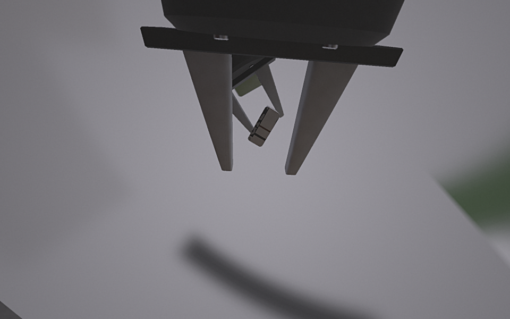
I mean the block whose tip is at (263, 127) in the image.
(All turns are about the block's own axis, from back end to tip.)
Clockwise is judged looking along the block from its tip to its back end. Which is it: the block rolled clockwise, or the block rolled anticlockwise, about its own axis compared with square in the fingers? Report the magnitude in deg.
anticlockwise, 28.7 degrees
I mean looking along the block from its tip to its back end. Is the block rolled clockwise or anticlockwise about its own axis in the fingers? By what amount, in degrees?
anticlockwise, 28.7 degrees
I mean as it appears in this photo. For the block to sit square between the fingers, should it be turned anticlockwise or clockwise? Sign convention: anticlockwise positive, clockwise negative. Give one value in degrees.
-28.7
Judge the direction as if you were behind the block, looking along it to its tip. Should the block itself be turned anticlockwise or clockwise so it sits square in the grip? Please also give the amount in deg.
anticlockwise, 28.7 degrees
